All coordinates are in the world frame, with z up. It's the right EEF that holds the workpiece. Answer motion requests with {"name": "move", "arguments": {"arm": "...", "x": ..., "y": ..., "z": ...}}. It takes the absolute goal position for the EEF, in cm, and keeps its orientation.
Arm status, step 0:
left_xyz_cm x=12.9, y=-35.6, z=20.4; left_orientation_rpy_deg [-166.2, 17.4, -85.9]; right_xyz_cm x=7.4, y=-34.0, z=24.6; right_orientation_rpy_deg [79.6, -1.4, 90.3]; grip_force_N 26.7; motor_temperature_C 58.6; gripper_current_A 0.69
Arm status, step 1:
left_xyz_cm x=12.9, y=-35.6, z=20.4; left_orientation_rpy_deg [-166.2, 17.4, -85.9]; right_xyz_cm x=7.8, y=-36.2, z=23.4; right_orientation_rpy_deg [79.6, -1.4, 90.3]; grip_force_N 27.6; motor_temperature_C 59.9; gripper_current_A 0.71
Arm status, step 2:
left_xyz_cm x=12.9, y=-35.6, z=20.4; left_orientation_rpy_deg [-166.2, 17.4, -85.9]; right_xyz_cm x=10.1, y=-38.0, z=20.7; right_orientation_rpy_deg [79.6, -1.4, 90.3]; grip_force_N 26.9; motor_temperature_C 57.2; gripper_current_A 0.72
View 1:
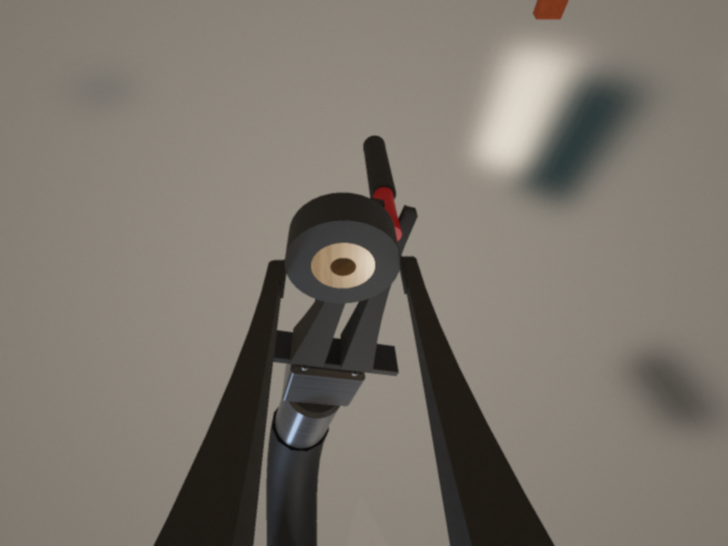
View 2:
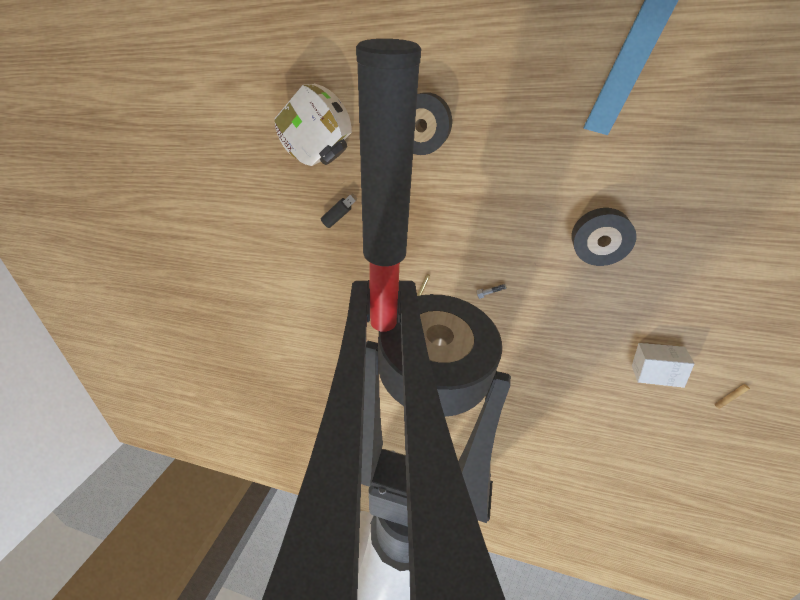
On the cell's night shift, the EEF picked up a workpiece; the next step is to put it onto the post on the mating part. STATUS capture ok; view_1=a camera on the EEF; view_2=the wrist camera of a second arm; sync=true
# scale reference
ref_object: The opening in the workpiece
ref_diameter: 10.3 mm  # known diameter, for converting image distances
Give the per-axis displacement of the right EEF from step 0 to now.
x=2.7, y=-4.0, z=-3.9
